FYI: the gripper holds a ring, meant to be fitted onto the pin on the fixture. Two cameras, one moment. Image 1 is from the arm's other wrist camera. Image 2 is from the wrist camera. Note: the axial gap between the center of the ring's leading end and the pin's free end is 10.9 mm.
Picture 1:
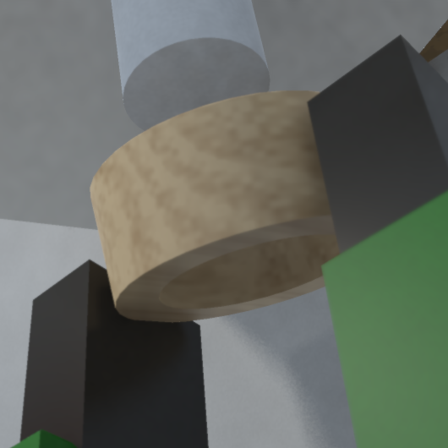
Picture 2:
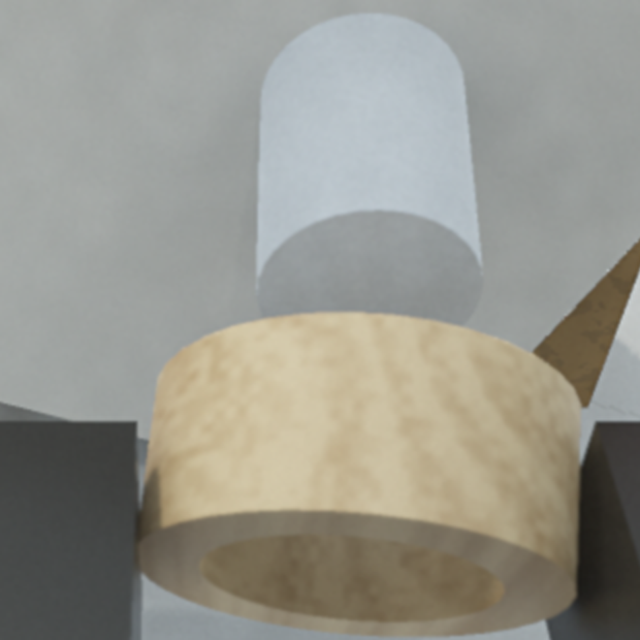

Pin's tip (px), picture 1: (196, 92)
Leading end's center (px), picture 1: (225, 163)
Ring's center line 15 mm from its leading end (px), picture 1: (253, 262)
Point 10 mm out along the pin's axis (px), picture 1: (206, 146)
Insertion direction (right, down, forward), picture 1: [-0.09, -0.84, 0.54]
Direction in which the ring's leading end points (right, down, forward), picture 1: [-0.22, -0.92, 0.32]
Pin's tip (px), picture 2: (368, 292)
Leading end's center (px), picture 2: (363, 410)
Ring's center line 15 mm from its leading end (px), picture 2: (350, 563)
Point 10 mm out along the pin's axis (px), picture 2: (371, 375)
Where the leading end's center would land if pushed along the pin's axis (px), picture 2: (360, 321)
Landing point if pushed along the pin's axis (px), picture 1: (213, 105)

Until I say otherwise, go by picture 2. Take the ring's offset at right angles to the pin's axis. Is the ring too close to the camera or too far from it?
Too far

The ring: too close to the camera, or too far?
Too far

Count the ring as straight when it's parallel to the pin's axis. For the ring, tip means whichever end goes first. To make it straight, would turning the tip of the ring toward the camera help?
No

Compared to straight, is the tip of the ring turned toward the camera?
Yes

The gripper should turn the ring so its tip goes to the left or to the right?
So the tip goes to the left.

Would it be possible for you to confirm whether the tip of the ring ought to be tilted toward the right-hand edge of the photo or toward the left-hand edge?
It ought to be tilted toward the left-hand edge.

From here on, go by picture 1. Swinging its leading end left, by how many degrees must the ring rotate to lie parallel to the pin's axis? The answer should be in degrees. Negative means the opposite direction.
-5

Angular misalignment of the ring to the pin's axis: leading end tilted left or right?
Left
